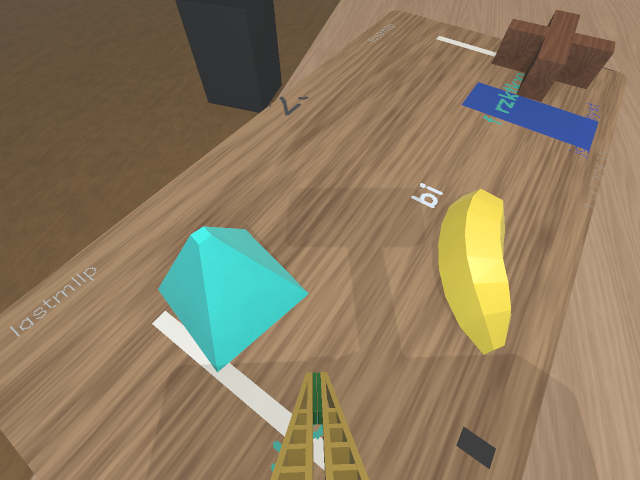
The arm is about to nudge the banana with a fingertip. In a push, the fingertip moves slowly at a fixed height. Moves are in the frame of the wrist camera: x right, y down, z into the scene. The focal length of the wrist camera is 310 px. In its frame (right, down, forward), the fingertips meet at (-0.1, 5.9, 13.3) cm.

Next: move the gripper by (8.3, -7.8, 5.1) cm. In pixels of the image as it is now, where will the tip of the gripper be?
(457, 208)

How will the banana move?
It slides, and turns clockwise by about 15° (seen from above).

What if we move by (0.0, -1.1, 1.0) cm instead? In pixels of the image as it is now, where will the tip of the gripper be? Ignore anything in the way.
(316, 343)

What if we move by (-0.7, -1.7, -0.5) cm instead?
(299, 341)

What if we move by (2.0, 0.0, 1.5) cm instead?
(357, 363)

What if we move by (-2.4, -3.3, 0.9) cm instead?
(263, 297)

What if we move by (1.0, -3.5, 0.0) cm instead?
(340, 296)
